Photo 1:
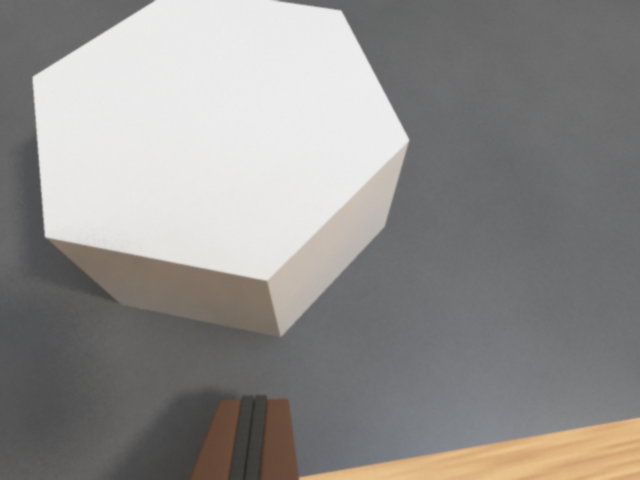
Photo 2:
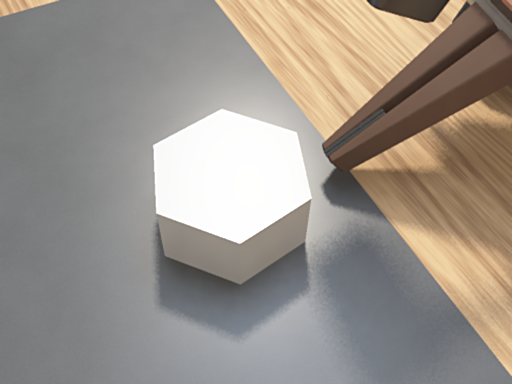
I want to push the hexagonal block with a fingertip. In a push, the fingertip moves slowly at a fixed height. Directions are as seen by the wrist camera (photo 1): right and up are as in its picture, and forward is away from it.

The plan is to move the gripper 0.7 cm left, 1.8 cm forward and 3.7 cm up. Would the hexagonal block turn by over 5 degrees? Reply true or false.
false
